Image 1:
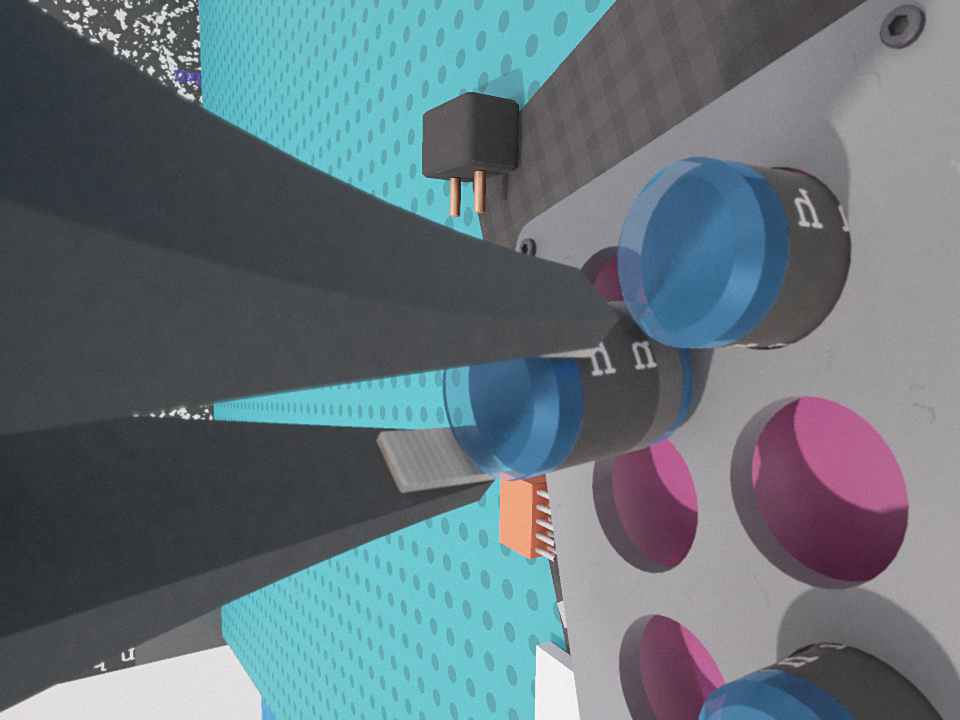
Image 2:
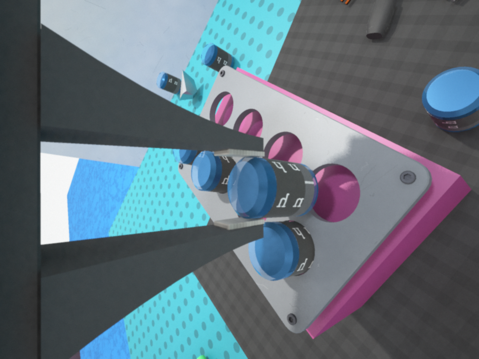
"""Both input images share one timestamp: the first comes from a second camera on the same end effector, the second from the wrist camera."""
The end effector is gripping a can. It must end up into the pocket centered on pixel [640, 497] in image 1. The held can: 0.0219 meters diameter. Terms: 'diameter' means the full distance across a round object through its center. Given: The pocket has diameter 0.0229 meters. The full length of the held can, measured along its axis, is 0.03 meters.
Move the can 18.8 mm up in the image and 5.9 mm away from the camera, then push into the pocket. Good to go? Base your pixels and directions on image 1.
Not yet. That move goes the wrong way. Tilt the can's tail end 4° up in the image and 7° away from the camera, pivoting on its leading end. Shift the can 18.8 mm down in the image and 5.9 mm away from the camera. Then guide it straight in.

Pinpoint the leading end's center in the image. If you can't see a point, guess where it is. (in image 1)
[638, 373]

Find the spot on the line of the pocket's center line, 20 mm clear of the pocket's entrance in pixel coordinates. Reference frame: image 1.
[535, 516]

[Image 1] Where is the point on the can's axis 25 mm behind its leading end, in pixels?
[514, 392]

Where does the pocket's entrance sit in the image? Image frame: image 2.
[281, 155]

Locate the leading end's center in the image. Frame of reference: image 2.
[298, 189]

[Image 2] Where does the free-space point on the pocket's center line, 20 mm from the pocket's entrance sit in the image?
[251, 147]

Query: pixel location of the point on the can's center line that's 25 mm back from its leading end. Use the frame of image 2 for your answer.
[252, 187]

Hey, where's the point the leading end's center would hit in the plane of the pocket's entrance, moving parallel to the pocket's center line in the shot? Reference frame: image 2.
[301, 190]

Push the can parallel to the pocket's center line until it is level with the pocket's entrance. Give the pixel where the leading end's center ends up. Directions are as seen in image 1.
[649, 372]
